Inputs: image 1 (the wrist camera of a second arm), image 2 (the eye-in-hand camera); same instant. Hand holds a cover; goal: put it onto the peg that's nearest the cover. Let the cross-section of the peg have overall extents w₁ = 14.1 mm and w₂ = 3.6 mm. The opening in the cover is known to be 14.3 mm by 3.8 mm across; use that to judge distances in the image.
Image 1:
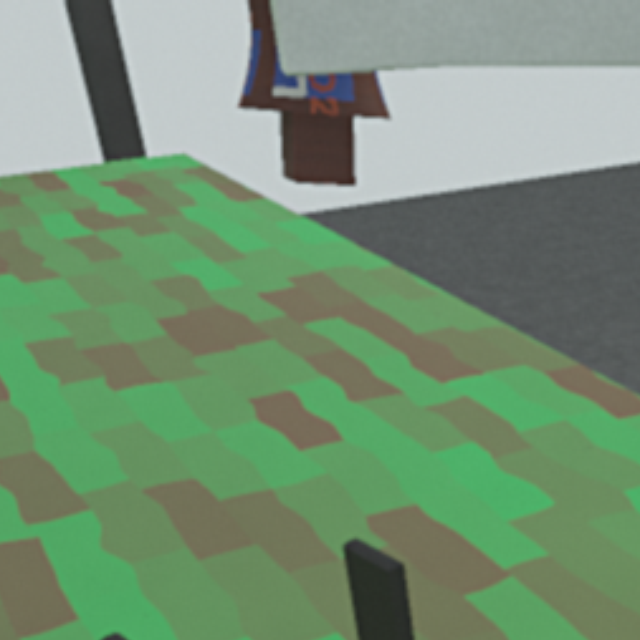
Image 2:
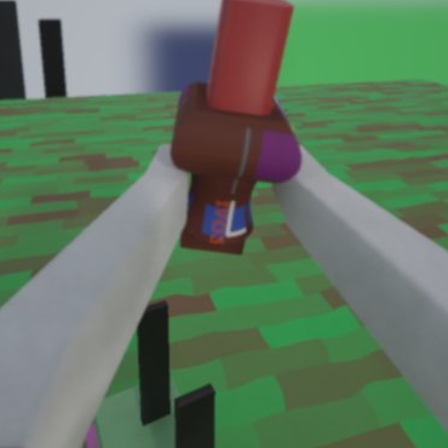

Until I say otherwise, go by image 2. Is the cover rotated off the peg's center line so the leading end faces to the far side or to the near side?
far side
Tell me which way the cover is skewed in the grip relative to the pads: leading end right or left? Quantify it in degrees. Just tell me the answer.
8 deg left
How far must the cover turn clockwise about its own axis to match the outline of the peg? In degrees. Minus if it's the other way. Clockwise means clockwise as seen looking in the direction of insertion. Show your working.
Across its leading end, its midline runs from (180, 238) to (241, 246)
Matched to the peg, that would run from (182, 248) to (237, 236)
So it's rolled about 25° clockwise
Final answer: -25
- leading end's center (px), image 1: (318, 182)
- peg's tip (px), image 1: (372, 550)
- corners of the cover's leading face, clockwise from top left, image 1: (281, 177), (339, 181), (357, 187), (294, 183)
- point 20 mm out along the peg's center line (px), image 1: (356, 442)
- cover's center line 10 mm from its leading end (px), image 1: (315, 108)
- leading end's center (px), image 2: (210, 242)
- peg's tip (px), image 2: (194, 392)
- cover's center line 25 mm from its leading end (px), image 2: (223, 173)
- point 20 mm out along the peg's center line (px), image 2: (194, 345)
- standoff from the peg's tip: 59.5 mm
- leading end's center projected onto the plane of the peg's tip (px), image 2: (209, 394)
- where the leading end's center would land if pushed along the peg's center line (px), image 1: (371, 537)
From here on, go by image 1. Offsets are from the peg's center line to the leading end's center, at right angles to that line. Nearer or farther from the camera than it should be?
farther
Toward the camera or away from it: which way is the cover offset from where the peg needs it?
Away
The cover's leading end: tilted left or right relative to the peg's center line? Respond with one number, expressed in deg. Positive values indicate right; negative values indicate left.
-7
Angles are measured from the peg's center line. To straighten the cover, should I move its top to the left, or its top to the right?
Top to the left
